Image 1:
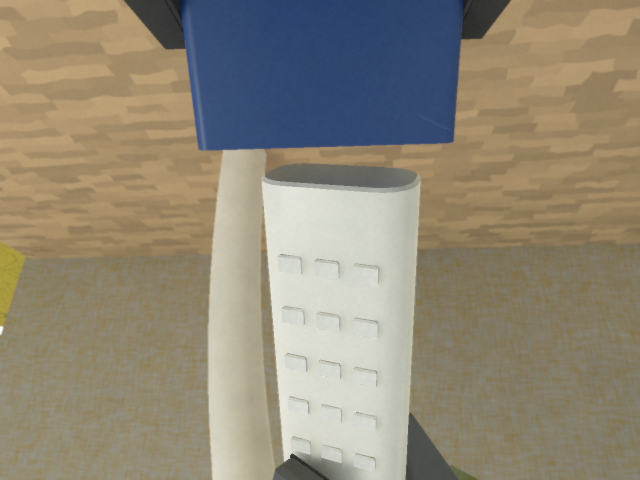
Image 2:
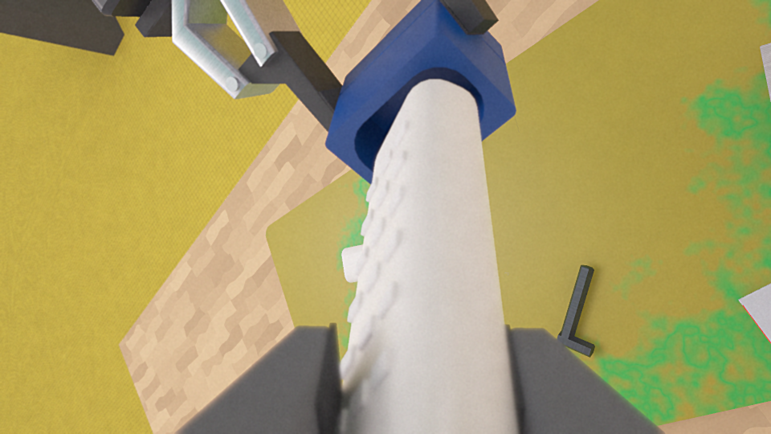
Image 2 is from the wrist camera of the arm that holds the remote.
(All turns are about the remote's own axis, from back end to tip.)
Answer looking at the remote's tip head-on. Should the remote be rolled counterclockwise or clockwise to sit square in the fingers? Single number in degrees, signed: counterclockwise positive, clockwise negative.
-25.7
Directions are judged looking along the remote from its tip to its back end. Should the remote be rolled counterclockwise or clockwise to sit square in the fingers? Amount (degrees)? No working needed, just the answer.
clockwise, 25.7 deg
